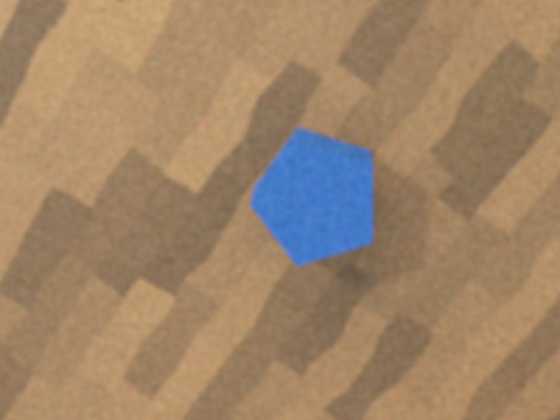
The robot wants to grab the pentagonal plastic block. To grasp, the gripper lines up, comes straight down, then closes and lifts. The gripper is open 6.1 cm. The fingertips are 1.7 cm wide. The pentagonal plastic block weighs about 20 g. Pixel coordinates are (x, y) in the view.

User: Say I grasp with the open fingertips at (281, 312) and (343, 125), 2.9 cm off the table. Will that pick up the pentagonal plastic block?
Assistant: No.
